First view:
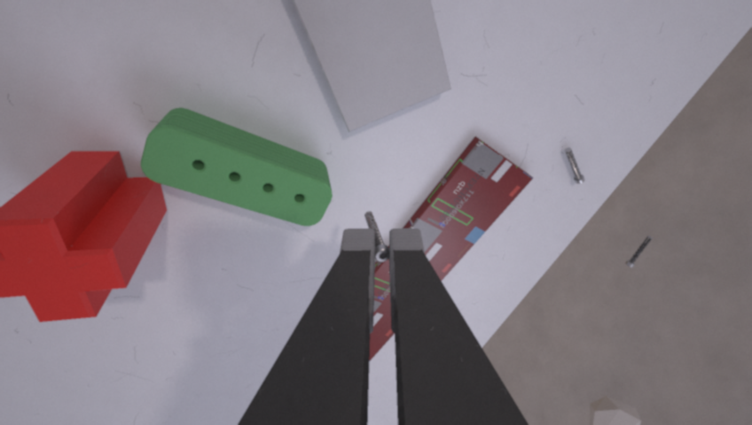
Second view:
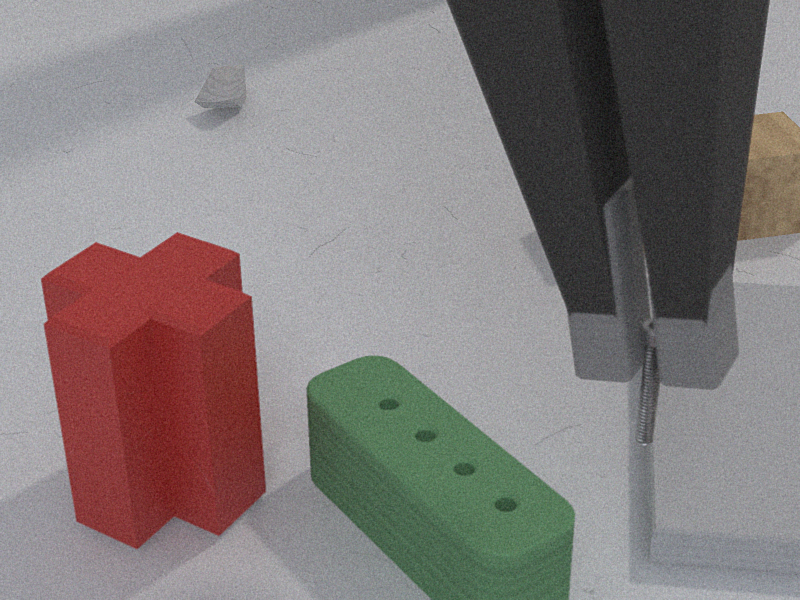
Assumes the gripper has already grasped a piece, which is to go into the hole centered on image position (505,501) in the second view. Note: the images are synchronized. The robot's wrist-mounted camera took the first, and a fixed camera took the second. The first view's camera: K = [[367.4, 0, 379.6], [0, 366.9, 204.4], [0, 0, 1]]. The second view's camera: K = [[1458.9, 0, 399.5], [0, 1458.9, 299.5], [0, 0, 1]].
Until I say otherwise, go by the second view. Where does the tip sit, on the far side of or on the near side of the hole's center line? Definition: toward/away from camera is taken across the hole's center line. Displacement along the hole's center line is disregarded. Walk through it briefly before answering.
The second view: tip at (644, 440), hole at (505, 501)
The first view: tip at (368, 214), hole at (299, 199)
Let g be the gap along the axis, d the offset away from the second view's camera, and s the offset to the right in the second view
s ≈ 22.0 mm
In the second view it looks 10.8 mm out along the axis: 0.76 g + 0.65 d - 0.04 s = 10.8
In the first view it looks 6.3 mm out along the axis: 0.5 g - 0.8 d - 0.33 s = 6.3
Solving: g = 19.5 mm, d = -4.8 mm
Answer: Near side
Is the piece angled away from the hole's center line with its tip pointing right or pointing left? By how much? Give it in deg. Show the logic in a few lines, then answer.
Tip at (644, 440)
10 mm back along its center line: (649, 389)
If it were straight, that would be at (649, 389)
The difference has a component of 0.0 px right
At about 6.51 px/mm, that's 0.0 / 6.51 = 0.0 mm
Its back end leans asin(0.0 / 10) = 0° that way
Answer: 0°
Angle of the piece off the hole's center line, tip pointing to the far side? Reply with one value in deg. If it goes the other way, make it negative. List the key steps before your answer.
If it were straight, the piece would be seen about 52° from end-on
It's seen about 52° from end-on
Its back end leans 52 - 52 = 0°
Answer: 0
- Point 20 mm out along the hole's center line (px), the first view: (301, 229)
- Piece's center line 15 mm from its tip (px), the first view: (378, 241)
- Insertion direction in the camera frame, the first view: [-0.21, -0.51, 0.83]
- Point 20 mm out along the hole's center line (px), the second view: (509, 408)
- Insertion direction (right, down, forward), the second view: [0.01, 0.84, 0.54]
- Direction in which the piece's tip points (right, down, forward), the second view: [0.01, 0.84, 0.54]
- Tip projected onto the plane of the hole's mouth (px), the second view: (634, 532)
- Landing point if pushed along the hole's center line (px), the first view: (359, 187)
